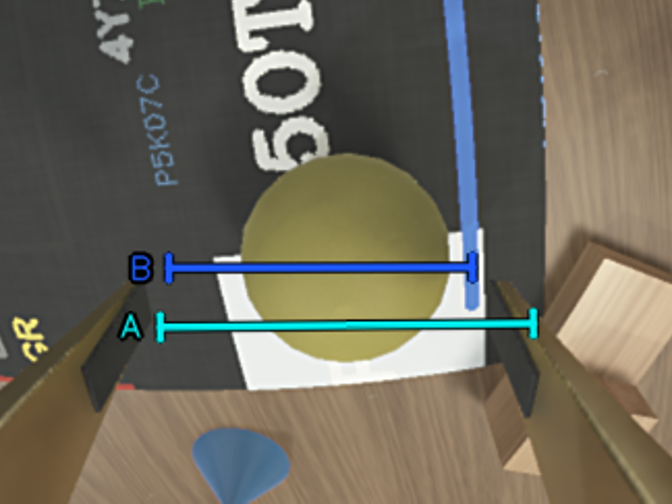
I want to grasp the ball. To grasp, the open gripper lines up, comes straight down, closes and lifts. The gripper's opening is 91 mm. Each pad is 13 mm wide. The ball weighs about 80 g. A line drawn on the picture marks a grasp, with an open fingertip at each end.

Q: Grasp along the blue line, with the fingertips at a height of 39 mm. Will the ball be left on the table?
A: No.
